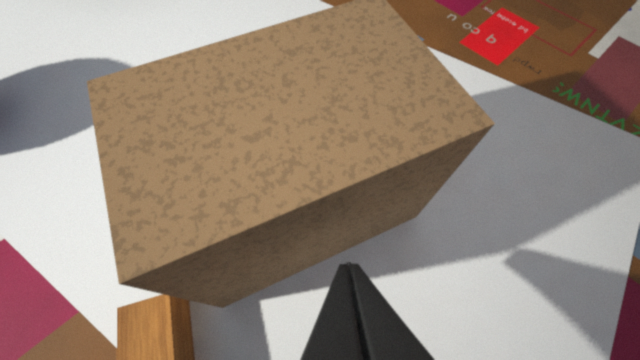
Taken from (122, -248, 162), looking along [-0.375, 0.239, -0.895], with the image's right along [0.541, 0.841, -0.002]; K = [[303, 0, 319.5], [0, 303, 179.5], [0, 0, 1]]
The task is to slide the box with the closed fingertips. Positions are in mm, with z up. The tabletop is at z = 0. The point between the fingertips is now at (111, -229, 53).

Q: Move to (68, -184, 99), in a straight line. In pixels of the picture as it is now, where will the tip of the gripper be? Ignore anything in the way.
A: (400, 37)

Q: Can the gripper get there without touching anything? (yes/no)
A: no
